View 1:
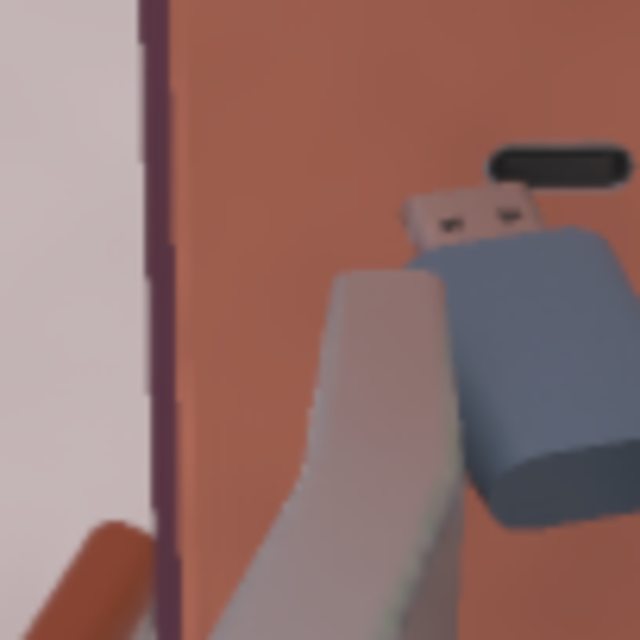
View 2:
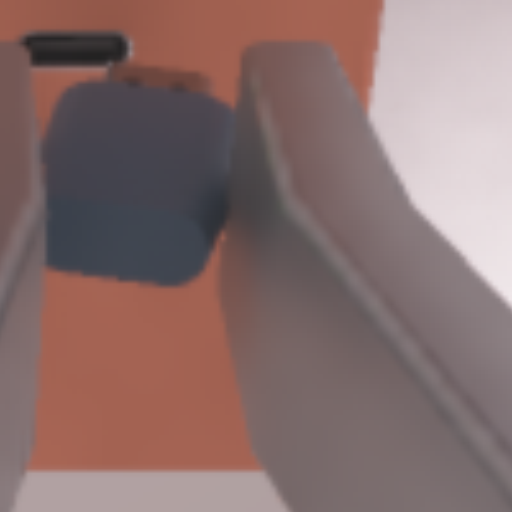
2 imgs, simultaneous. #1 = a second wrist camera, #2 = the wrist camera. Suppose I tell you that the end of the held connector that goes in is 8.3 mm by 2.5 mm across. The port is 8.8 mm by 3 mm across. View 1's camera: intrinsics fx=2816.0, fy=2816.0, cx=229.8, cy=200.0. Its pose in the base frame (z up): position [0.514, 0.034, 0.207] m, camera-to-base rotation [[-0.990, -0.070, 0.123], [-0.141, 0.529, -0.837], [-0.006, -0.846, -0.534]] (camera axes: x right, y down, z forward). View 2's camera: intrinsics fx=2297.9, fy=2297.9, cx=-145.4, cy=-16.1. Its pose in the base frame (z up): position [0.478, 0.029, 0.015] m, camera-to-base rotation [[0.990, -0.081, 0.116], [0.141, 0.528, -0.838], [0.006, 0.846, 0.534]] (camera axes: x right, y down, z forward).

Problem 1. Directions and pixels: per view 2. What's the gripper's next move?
Tilt the held connector's rear end 12° to the right and 10° away from the viewer, pivoting on its leading end. Move the held connector 6.2 mm to the left and 1.4 mm toward the viewer. Then slide it straight in.
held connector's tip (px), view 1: (463, 201)
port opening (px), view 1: (559, 167)
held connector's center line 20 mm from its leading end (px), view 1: (571, 425)
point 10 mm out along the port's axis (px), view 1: (576, 255)
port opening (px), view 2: (73, 49)
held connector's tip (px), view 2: (159, 80)
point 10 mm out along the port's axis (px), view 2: (83, 124)
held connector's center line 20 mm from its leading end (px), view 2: (123, 208)
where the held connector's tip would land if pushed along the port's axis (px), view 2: (153, 50)
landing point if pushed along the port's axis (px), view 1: (458, 165)
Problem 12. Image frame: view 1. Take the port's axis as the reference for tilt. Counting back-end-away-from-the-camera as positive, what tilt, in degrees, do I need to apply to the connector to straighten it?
-10 degrees
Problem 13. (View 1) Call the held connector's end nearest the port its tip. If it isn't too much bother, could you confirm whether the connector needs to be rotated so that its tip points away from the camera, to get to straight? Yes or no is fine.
Yes
